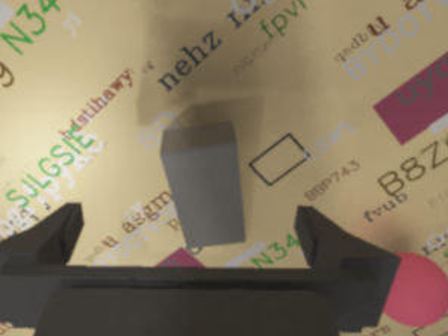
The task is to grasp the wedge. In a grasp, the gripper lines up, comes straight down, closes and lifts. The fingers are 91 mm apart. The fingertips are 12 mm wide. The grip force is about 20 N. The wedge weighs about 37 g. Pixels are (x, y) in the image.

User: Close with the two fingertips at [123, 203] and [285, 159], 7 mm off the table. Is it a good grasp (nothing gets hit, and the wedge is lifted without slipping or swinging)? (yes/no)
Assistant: yes
